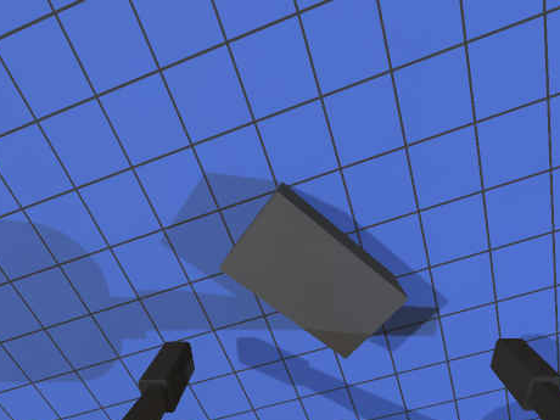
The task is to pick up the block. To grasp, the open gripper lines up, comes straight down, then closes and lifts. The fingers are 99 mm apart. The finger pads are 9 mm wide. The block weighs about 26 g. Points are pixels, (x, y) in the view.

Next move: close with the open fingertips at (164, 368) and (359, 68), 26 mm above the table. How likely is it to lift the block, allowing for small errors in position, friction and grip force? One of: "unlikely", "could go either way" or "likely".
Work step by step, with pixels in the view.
Way in: clear.
Between the pads: nothing. They close 5 mm short of it.
Answer: unlikely
